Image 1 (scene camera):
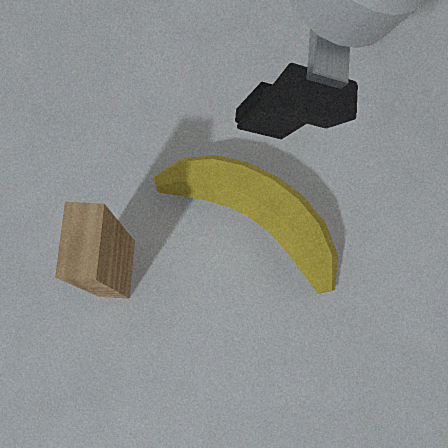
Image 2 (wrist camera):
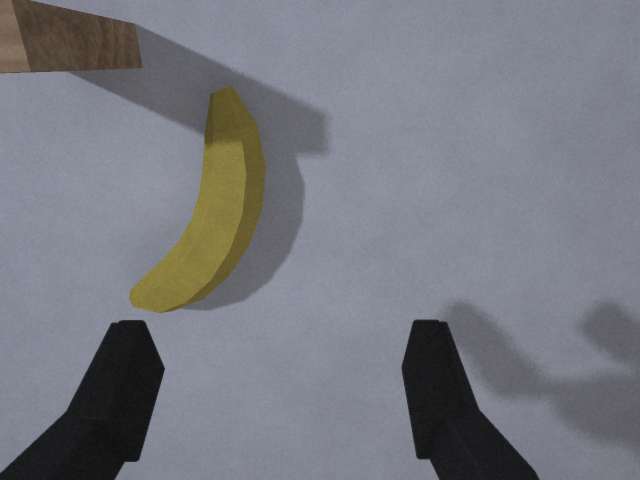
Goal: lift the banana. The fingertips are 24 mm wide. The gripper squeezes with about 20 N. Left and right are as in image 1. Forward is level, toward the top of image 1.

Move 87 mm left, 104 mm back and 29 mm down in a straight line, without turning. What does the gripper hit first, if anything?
Nothing
